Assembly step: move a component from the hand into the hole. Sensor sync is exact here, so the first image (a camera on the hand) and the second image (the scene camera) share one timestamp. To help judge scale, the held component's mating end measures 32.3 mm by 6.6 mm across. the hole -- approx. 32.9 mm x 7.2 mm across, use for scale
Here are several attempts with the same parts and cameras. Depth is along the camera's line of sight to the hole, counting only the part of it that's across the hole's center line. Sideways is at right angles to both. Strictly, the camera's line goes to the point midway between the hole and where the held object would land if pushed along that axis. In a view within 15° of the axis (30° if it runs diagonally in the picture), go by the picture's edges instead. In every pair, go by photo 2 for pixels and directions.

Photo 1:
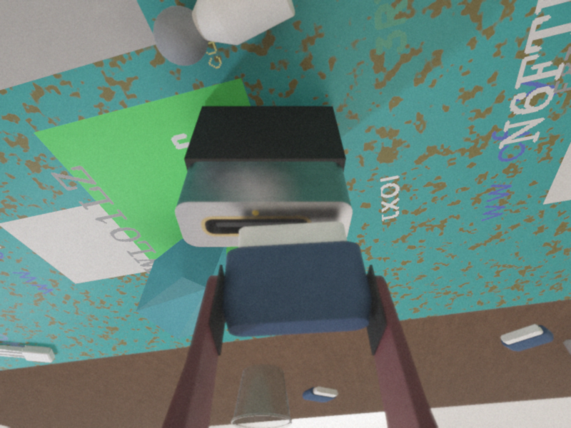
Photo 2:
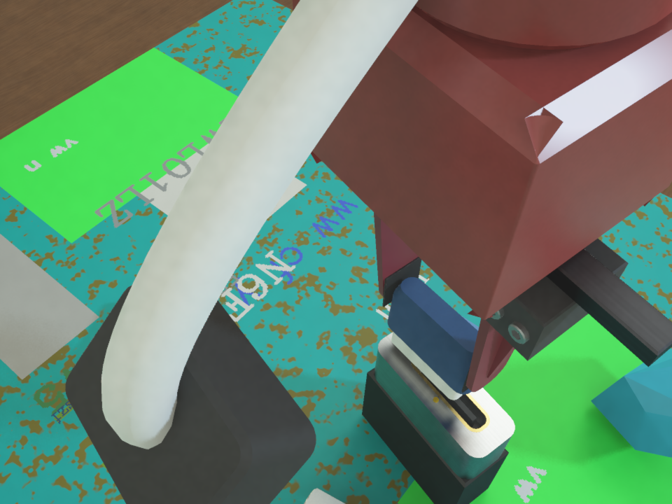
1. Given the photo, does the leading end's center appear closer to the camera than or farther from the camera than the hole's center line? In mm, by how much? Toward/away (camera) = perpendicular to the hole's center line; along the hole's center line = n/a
4.7 mm farther

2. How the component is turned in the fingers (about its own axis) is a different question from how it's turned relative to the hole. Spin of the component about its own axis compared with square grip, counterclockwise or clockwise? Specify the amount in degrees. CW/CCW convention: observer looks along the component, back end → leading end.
2° counterclockwise

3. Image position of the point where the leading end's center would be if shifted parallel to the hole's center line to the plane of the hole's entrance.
[425, 369]

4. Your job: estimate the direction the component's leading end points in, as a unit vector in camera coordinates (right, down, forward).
[-0.07, 0.67, 0.74]

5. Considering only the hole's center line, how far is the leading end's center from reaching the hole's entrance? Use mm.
3.3 mm

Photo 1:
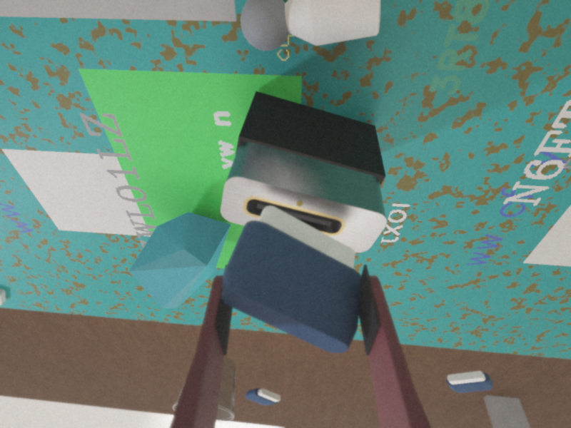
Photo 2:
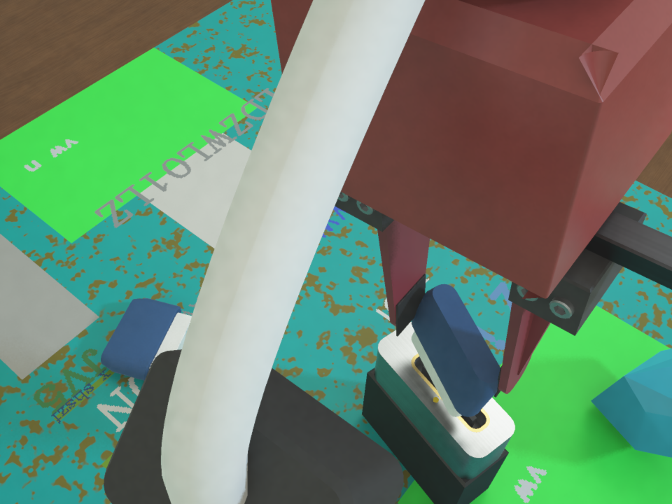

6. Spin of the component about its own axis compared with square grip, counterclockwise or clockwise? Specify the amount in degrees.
27° clockwise

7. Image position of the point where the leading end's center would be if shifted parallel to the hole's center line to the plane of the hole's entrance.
[434, 384]

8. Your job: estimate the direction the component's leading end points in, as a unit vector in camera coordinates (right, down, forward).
[-0.16, 0.56, 0.81]

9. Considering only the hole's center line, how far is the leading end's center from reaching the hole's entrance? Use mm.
8.6 mm

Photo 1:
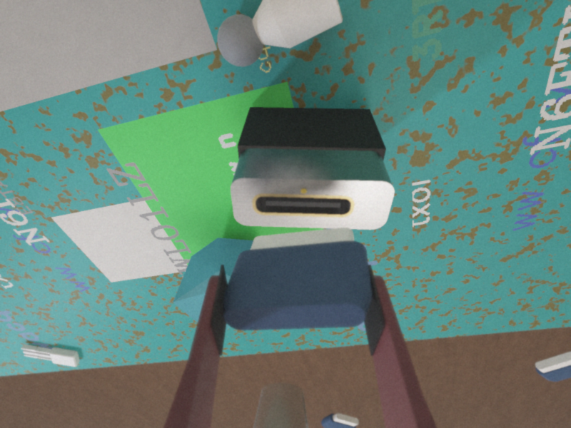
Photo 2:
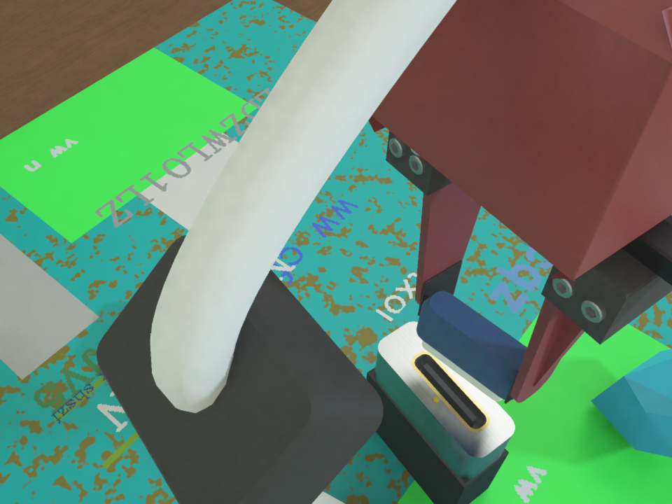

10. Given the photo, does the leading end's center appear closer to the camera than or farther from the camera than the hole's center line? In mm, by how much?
2.9 mm farther

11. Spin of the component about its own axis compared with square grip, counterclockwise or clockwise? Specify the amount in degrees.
13° counterclockwise

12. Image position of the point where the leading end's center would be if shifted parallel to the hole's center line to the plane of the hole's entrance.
[456, 385]

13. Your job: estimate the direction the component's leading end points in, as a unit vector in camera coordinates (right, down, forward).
[0.00, 0.51, 0.86]

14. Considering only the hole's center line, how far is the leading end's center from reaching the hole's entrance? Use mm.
13.2 mm

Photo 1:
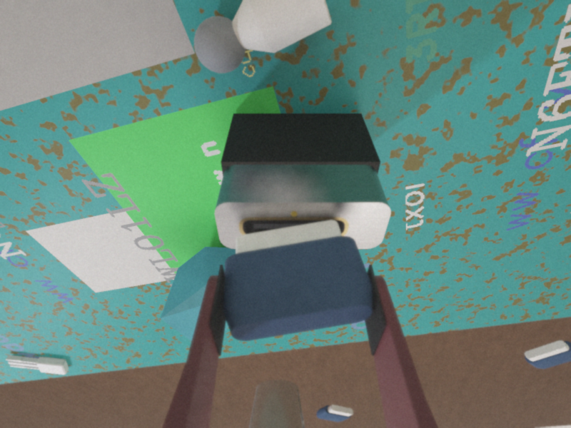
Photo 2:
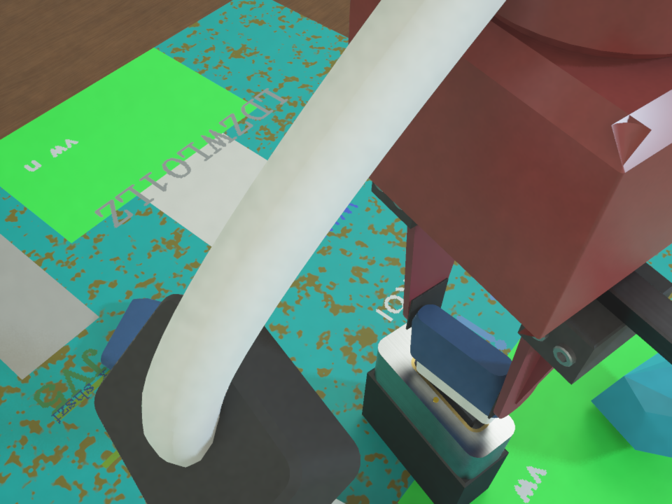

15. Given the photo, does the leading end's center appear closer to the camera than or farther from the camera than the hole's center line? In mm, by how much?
1.1 mm closer

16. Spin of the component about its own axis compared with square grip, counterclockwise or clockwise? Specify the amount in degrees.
7° counterclockwise

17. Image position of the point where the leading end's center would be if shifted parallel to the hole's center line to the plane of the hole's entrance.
[453, 394]

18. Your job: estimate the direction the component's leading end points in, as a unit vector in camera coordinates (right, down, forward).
[0.04, 0.68, 0.73]

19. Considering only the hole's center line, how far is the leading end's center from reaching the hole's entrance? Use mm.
2.8 mm

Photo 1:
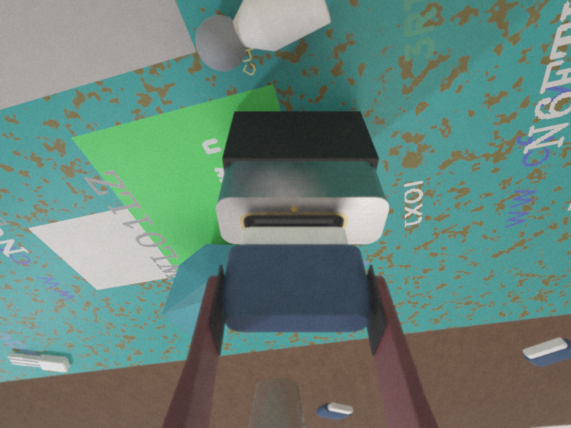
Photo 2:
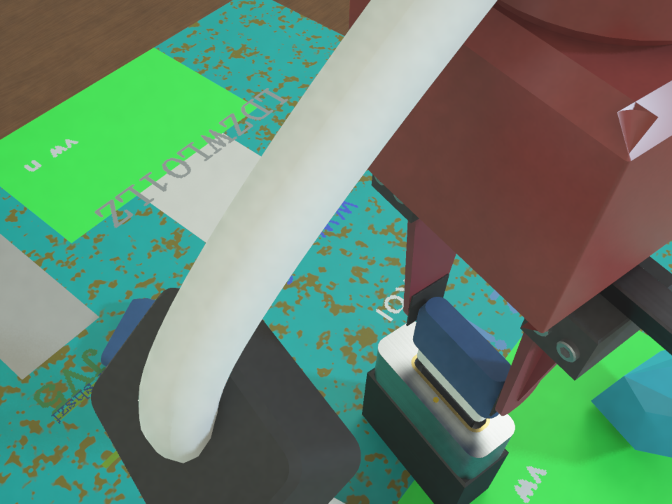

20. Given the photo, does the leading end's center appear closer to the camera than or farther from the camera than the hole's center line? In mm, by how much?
0.0 mm

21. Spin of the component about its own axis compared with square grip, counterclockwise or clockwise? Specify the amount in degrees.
0°

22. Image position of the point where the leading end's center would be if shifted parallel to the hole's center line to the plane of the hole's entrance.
[449, 390]

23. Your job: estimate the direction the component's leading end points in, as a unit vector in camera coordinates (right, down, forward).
[-0.02, 0.62, 0.79]

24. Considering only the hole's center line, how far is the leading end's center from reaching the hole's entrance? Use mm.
5.1 mm
